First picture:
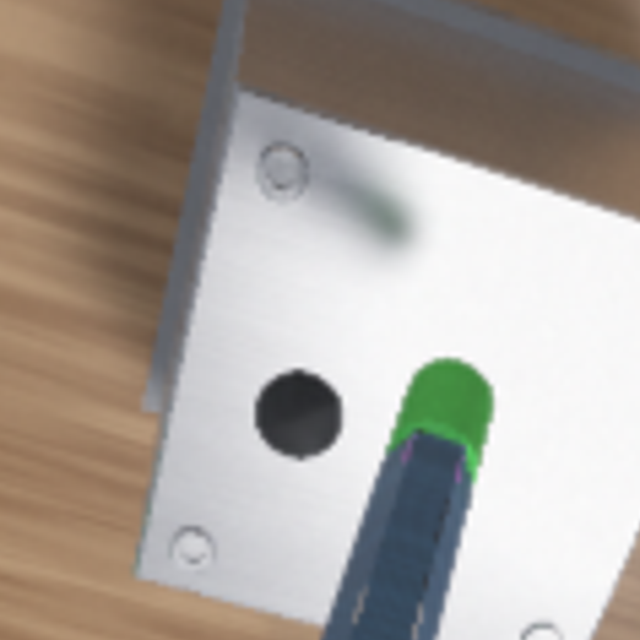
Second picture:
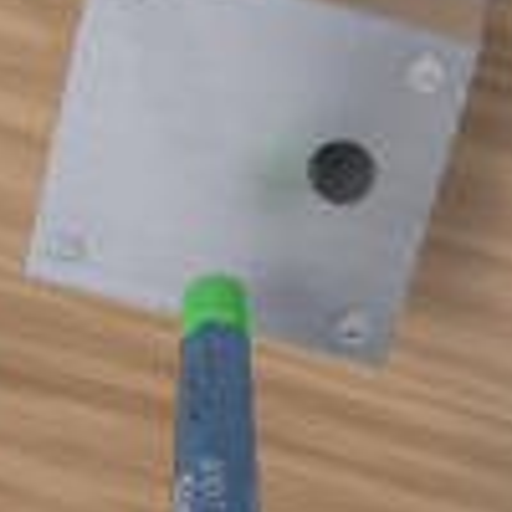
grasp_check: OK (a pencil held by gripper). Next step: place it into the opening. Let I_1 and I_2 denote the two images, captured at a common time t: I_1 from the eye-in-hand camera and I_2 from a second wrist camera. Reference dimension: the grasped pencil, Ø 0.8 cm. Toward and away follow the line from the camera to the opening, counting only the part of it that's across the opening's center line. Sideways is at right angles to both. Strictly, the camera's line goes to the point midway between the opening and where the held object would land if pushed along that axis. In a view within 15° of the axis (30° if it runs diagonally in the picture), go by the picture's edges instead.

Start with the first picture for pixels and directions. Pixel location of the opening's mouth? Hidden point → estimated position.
(299, 415)
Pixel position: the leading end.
(451, 397)
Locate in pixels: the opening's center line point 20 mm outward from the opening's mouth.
(296, 513)
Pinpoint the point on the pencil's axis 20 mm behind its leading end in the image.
(416, 516)
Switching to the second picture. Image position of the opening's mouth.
(341, 172)
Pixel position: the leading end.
(214, 301)
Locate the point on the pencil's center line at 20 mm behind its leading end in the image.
(215, 373)
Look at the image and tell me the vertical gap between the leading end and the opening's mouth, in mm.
18
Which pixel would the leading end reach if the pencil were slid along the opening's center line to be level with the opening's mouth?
(240, 241)
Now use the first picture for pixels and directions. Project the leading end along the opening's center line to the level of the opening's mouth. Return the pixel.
(440, 314)
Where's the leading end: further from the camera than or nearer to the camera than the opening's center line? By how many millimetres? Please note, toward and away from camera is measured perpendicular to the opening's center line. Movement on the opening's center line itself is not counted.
9 mm nearer
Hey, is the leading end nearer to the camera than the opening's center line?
yes
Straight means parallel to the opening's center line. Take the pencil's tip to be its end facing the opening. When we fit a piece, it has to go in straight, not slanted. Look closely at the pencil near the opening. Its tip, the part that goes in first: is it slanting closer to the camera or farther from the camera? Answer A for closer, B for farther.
A
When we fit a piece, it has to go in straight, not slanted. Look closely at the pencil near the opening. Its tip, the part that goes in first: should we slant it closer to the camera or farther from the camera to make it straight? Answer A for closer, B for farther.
B
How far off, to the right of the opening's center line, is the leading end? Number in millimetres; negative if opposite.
14
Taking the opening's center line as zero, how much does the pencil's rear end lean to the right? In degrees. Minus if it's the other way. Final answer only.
-11
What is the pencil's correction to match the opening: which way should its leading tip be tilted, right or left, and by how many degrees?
Left, 11 degrees
